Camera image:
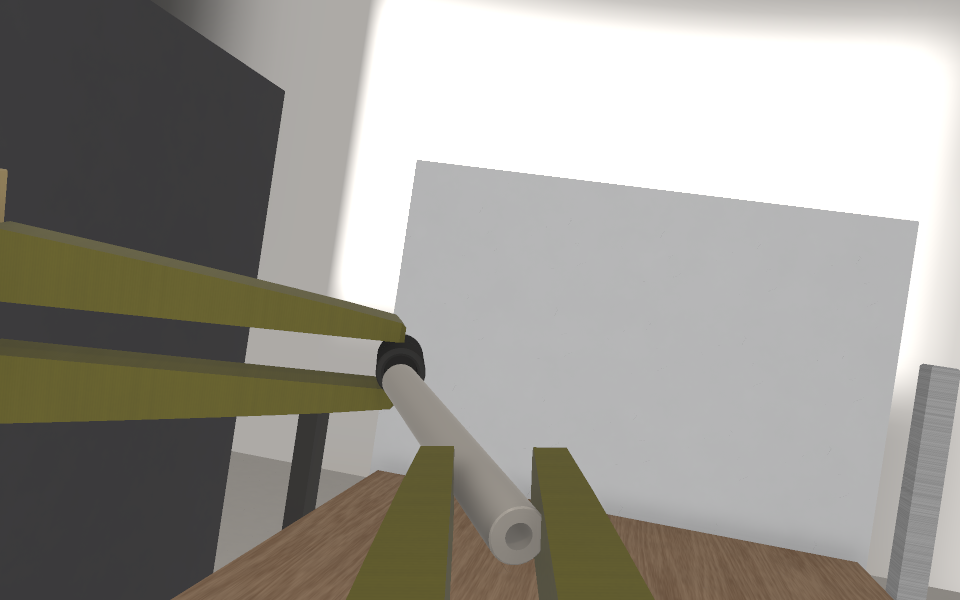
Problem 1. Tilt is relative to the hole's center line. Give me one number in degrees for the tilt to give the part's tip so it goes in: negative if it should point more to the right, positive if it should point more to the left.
-10°
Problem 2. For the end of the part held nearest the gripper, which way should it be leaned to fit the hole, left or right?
left
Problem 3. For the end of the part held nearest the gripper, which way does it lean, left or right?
right
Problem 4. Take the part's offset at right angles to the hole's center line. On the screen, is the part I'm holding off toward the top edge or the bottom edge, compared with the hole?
top
